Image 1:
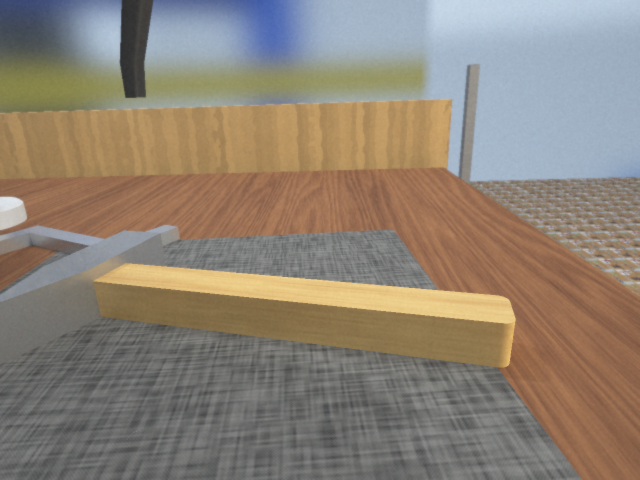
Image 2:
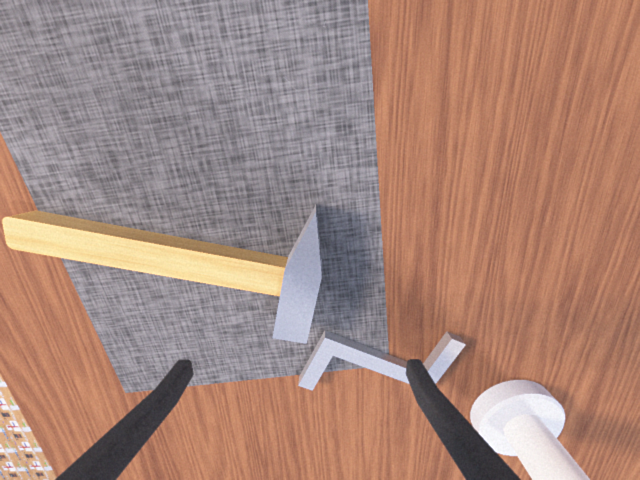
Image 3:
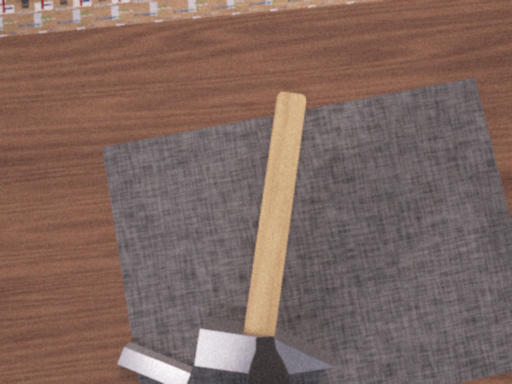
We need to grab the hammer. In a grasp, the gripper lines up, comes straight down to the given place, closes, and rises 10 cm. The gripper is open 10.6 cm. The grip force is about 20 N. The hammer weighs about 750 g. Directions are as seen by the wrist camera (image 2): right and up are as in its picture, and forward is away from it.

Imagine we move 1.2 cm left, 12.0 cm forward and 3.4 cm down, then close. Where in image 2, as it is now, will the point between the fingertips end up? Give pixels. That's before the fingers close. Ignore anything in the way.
(296, 343)

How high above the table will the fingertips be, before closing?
1.8 cm

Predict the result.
The fingers miss it, and close on air.
